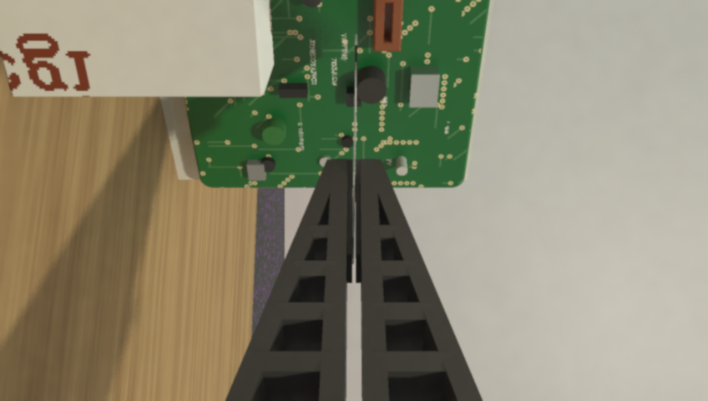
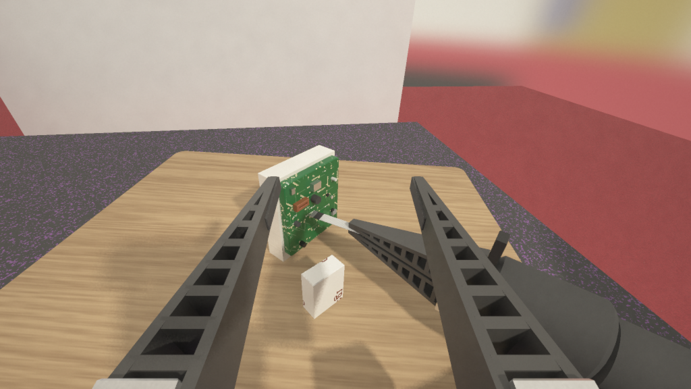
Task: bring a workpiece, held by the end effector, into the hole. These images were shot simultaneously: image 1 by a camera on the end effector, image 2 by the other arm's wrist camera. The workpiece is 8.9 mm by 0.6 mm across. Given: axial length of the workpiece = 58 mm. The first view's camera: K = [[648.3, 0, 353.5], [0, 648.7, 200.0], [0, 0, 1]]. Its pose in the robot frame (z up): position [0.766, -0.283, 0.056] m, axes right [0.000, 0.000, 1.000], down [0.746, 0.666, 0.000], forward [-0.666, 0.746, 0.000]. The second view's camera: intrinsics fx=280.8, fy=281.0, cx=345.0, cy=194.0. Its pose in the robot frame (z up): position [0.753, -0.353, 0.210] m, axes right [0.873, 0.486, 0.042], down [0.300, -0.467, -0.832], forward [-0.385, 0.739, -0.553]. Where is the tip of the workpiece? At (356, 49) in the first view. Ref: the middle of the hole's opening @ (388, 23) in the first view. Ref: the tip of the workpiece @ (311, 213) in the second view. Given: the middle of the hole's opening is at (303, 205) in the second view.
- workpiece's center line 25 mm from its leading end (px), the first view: (355, 124)
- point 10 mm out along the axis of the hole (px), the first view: (389, 42)
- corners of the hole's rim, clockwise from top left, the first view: (384, 3), (392, 3), (391, 42), (383, 42)
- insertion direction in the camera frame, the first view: [0.00, -0.65, 0.76]
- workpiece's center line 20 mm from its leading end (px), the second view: (331, 220)
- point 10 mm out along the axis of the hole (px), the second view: (312, 209)
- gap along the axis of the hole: 6.3 mm
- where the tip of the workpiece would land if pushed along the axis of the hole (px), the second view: (306, 210)
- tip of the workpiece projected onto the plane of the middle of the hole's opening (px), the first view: (356, 37)

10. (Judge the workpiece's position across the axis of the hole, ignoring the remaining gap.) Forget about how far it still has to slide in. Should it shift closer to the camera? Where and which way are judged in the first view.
Yes

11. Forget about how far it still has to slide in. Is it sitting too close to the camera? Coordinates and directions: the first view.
No

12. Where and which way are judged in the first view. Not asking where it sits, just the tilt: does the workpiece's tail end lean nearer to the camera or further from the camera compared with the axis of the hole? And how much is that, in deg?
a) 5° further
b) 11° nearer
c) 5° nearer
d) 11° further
d

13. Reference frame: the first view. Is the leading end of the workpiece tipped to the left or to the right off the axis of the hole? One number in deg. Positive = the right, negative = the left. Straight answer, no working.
1

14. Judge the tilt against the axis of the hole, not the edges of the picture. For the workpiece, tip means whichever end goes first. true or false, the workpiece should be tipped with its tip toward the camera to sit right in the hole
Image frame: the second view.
false

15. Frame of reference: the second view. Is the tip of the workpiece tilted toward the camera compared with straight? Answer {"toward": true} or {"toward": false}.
{"toward": true}
